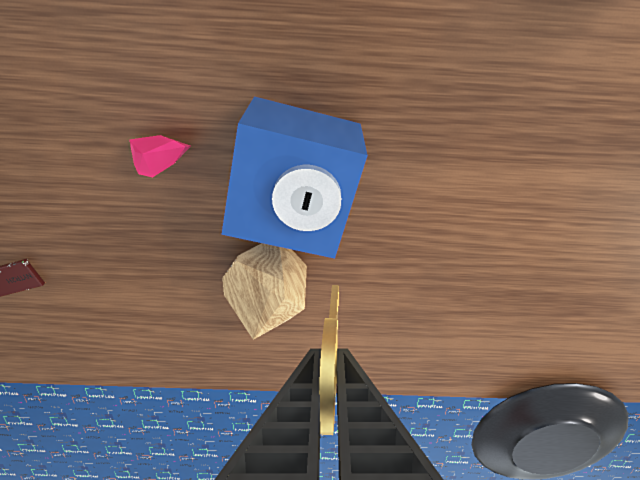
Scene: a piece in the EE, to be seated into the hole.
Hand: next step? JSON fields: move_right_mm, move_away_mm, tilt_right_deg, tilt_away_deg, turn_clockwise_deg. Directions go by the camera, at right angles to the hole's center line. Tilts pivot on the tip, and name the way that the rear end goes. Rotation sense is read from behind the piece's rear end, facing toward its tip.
{"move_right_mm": -11.4, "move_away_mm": -2.3, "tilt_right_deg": 4, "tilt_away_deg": 5, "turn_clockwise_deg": 14}

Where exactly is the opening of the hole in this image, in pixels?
(306, 201)

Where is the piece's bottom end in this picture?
(335, 290)

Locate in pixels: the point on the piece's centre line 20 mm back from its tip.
(332, 330)

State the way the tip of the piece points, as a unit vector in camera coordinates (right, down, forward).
[0.05, -0.44, 0.89]

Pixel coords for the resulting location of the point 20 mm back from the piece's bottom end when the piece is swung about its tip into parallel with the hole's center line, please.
(336, 335)

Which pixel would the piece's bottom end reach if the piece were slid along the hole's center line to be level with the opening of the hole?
(333, 207)

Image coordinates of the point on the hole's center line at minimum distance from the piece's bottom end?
(299, 283)
